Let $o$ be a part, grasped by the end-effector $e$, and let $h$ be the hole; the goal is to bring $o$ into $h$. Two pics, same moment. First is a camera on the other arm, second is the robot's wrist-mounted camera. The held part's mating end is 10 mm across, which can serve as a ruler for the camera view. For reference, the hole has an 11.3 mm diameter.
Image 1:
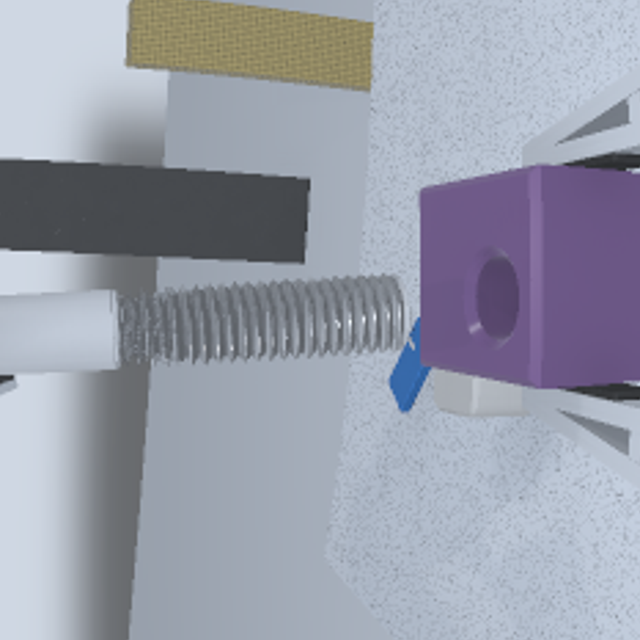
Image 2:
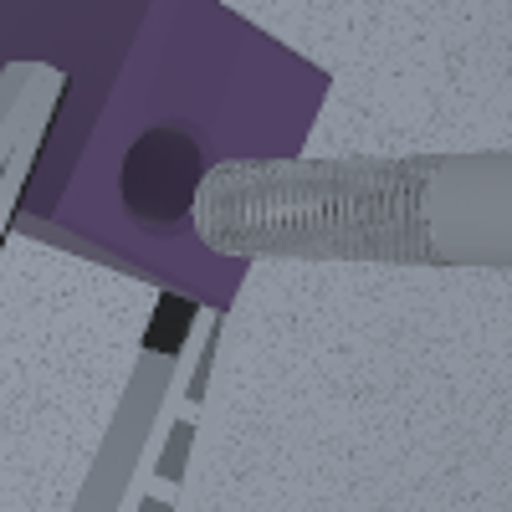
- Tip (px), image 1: (398, 312)
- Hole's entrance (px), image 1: (490, 298)
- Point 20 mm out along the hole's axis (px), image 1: (359, 299)
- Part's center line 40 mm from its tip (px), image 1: (79, 331)
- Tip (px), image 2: (228, 208)
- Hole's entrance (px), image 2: (169, 177)
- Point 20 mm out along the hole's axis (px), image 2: (272, 205)
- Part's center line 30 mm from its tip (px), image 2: (422, 209)
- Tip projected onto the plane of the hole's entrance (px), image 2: (152, 187)
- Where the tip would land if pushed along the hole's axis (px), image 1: (497, 310)

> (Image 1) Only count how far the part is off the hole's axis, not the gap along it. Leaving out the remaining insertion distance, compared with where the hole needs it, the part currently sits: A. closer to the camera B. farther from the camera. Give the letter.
A

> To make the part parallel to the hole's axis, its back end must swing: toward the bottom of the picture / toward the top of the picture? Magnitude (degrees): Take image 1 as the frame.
Up, 3°

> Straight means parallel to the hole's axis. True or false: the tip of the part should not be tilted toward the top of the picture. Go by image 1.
True

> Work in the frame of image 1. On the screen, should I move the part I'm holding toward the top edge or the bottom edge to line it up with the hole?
top

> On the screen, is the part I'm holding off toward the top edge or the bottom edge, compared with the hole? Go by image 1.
bottom

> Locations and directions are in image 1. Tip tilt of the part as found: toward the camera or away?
As found, the tip is tilted 9° toward the camera.
